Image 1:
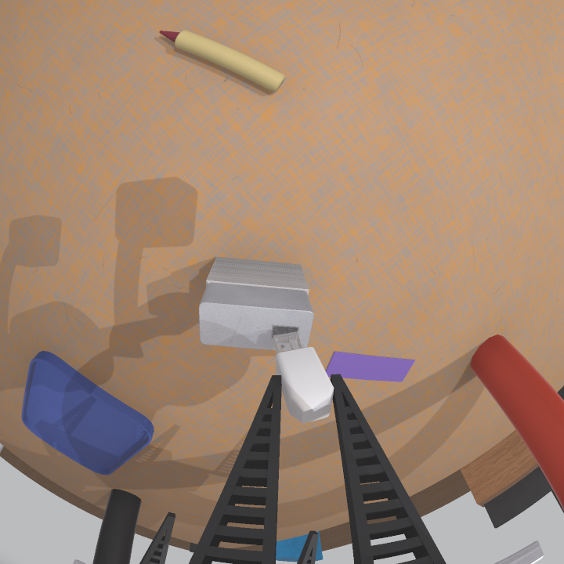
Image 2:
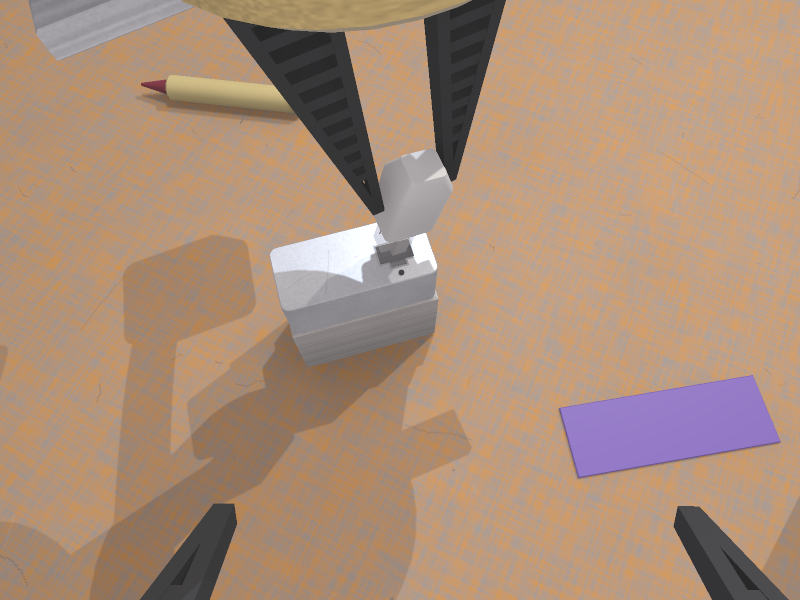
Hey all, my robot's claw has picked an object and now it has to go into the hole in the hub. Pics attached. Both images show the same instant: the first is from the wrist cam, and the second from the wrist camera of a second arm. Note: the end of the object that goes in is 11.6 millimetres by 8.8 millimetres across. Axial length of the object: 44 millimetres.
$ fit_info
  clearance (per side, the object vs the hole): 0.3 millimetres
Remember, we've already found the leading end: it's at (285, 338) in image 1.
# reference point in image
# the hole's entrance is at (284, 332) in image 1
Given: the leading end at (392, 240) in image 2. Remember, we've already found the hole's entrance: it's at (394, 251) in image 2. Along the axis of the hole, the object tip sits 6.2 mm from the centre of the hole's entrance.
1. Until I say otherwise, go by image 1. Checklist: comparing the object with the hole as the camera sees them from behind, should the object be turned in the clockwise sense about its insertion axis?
Yes

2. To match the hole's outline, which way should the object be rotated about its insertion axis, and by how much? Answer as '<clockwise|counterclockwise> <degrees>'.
clockwise 8

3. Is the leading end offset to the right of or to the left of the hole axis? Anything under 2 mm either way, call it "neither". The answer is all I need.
neither

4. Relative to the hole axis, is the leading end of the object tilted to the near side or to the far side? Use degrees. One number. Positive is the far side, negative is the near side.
-7

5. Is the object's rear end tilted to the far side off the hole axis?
yes

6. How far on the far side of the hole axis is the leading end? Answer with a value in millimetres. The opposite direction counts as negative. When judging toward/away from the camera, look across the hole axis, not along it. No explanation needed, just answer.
-1.2

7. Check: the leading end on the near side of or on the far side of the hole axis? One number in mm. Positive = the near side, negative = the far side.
1.2

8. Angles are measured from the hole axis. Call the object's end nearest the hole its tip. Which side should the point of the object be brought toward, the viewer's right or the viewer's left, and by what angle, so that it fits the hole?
The viewer's right, 11°
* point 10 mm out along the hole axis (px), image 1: (286, 345)
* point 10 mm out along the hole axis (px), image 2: (394, 237)
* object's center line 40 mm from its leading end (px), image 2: (420, 173)
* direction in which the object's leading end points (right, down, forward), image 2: [-0.21, 0.38, 0.90]
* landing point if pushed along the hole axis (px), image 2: (392, 248)
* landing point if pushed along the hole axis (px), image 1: (284, 330)

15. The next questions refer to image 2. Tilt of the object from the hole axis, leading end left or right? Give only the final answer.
left

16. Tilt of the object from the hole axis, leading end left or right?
left
